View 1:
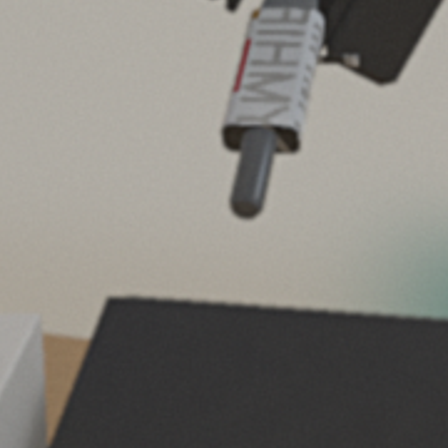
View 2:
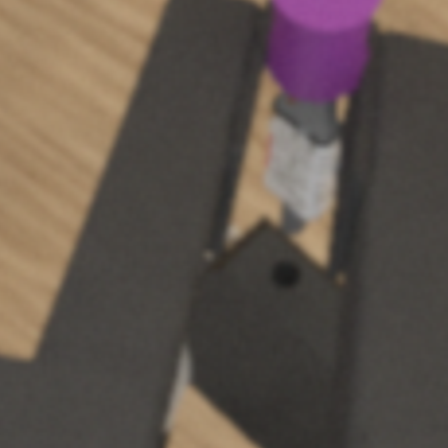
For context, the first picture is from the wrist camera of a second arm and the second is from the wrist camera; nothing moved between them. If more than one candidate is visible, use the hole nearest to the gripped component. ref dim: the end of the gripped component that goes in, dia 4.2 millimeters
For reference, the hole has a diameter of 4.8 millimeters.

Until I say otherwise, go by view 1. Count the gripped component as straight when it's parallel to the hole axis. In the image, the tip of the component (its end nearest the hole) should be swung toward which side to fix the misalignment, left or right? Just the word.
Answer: left

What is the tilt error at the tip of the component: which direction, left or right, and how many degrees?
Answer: Right, 4°

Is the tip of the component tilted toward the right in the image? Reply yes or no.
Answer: yes

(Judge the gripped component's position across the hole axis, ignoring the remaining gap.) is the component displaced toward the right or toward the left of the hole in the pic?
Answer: toward the left

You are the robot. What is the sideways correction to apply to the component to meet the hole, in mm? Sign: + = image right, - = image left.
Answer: +1.4 mm
